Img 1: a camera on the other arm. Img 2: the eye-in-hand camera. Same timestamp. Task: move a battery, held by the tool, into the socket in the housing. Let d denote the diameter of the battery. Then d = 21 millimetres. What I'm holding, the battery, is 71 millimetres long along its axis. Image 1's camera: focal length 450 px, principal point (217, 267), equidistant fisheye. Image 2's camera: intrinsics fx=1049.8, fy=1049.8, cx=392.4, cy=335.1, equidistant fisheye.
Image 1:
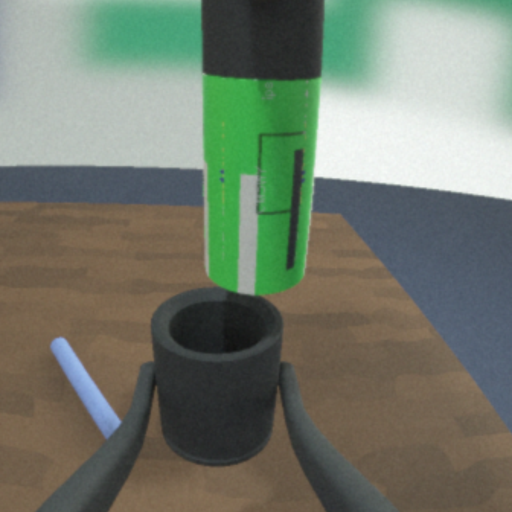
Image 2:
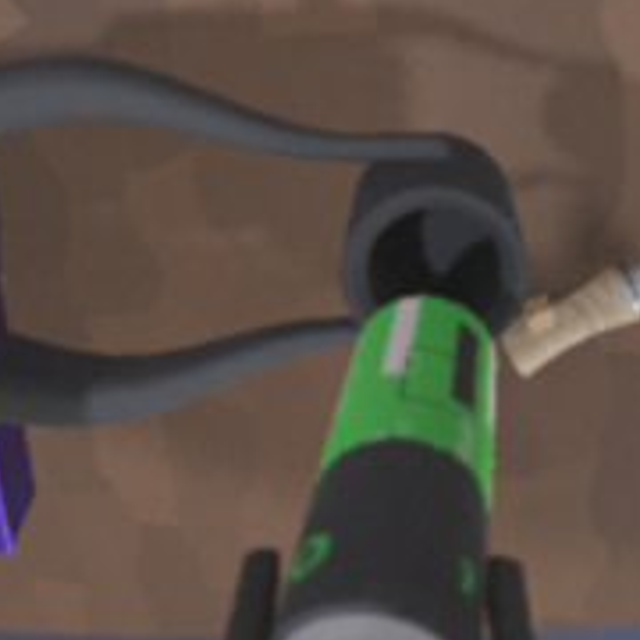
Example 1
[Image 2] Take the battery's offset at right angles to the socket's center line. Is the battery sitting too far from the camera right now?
Yes
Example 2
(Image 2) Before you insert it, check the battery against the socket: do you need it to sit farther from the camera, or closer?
Closer
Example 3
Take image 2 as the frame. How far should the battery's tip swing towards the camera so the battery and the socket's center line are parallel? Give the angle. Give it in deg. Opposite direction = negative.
0.3
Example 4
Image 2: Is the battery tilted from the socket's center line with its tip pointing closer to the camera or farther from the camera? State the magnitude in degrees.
farther, 0.3°
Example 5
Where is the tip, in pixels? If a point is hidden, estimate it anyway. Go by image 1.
(255, 267)
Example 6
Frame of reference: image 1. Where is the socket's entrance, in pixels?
(217, 318)
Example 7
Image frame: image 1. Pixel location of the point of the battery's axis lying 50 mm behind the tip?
(262, 18)
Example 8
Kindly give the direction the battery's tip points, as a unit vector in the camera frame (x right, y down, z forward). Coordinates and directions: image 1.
[0.00, 0.86, 0.52]
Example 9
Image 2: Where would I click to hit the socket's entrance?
(434, 277)
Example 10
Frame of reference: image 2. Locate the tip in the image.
(425, 360)
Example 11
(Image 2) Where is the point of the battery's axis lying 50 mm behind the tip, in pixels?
(391, 563)
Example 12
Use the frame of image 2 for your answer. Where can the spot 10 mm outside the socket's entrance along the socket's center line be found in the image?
(435, 302)
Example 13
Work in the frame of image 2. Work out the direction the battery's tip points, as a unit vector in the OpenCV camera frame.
[0.10, -0.42, 0.90]
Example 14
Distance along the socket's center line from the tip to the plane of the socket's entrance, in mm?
13.6 mm
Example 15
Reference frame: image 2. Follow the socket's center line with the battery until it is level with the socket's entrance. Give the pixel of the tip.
(425, 322)
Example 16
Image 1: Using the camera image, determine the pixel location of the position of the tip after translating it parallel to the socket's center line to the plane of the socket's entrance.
(252, 321)
